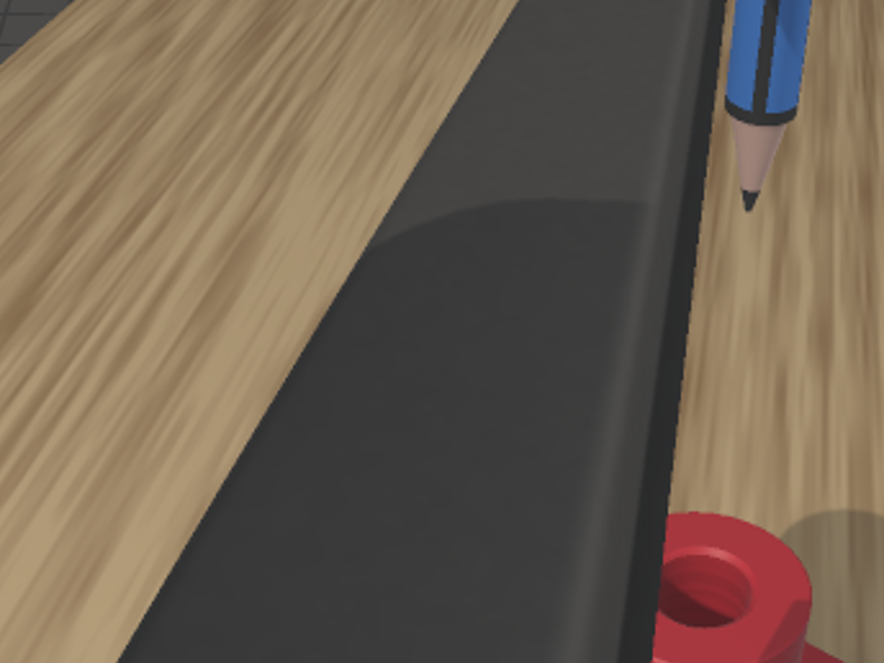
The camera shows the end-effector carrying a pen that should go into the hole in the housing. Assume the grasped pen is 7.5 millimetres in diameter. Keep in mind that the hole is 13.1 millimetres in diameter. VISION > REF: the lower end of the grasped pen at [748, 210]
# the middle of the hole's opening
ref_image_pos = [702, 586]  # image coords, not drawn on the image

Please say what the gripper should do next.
It's lined up and straight, so push it straight in.
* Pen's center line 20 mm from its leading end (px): [768, 47]
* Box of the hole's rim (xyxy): [651, 550, 752, 623]
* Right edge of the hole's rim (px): [752, 591]
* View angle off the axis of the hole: 40°
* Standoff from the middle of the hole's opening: 61.2 mm
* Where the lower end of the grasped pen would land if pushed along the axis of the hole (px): [706, 576]
